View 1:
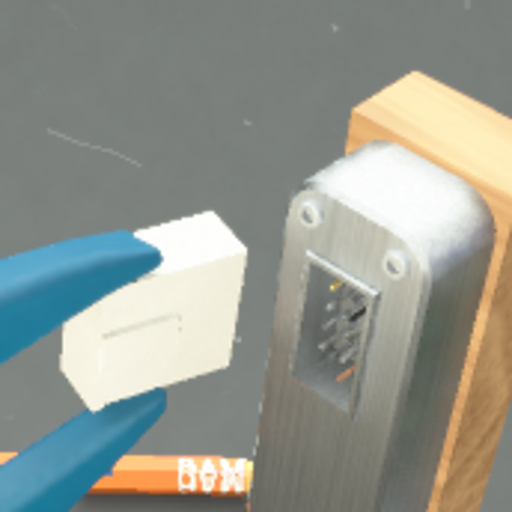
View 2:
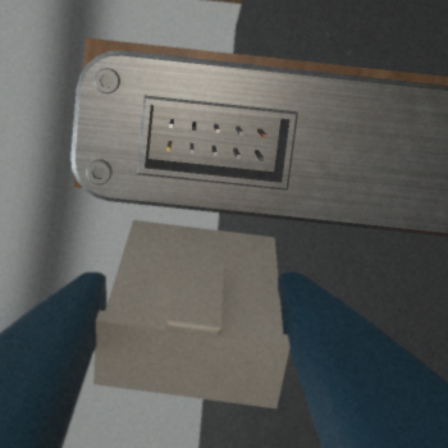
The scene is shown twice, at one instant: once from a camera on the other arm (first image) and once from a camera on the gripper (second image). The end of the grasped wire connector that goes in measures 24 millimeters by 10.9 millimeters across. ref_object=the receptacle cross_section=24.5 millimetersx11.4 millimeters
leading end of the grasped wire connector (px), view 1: [221, 289]
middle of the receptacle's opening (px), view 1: [329, 338]
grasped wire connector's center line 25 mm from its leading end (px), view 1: [83, 330]
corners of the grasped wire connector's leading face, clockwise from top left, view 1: [213, 210], [248, 249], [230, 365], [197, 325]
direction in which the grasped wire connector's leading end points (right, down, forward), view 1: [0.92, -0.28, 0.28]
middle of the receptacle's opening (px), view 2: [216, 143]
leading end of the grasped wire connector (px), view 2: [200, 254]
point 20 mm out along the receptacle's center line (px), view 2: [222, 164]
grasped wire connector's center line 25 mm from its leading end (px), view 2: [188, 362]
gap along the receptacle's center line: 4.4 mm
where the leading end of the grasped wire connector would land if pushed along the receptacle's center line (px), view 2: [200, 246]
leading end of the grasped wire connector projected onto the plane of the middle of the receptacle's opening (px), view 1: [240, 277]
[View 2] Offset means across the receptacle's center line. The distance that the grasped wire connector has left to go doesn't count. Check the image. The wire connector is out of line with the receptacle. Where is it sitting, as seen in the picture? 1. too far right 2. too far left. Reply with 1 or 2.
2
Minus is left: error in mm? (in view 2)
-2.9 mm
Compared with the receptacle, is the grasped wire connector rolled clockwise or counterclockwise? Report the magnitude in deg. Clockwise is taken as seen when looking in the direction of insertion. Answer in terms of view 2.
0°
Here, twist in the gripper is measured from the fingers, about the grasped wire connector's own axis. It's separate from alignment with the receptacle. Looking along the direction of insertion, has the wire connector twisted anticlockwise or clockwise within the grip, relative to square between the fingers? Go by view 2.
clockwise
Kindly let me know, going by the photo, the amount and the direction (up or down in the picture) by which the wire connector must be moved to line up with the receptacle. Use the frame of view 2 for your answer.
Up, 18.6 mm
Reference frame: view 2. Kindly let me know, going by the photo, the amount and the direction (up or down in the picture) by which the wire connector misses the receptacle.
Down, 18.6 mm
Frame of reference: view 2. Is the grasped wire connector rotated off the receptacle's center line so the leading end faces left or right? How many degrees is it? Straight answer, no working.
right, 4°
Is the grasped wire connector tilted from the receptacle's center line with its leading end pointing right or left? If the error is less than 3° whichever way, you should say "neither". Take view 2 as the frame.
right
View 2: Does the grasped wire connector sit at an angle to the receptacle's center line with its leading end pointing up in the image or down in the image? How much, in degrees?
up, 17°
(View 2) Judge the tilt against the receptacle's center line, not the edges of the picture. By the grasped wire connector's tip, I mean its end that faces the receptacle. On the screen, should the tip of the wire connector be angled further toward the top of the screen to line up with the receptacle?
No
